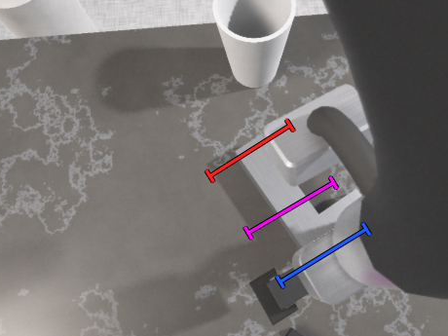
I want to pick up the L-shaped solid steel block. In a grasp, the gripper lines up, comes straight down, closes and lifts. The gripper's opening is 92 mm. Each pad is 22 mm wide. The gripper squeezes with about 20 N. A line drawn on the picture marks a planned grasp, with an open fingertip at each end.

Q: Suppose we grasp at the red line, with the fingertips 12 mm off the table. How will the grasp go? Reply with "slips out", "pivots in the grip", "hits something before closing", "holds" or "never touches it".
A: pivots in the grip
